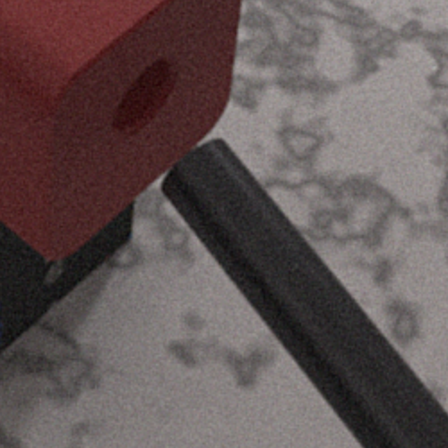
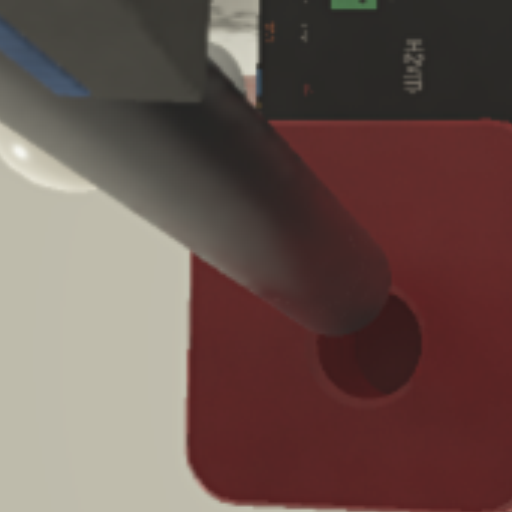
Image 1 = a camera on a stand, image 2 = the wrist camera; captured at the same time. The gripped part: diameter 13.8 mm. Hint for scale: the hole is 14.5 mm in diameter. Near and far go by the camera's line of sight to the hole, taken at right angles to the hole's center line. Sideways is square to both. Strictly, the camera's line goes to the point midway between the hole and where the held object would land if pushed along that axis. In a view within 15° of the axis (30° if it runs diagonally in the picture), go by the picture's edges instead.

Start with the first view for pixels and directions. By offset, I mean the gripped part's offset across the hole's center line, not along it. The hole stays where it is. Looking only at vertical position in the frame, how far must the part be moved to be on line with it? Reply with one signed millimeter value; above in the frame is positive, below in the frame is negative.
+4.3 mm

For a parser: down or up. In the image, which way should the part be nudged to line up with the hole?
up

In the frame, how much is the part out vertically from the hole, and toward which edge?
4.3 mm, toward the bottom edge

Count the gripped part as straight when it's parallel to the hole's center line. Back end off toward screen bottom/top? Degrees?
Toward screen bottom, 13°

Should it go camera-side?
Yes.

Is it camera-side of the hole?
No.
